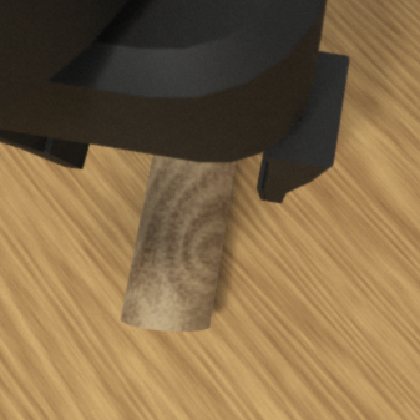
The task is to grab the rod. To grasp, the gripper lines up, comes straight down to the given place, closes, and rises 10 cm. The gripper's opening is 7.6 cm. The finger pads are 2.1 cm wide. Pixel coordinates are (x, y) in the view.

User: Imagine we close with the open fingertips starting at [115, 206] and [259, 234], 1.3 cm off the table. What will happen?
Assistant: It's held firmly, and lifts cleanly.
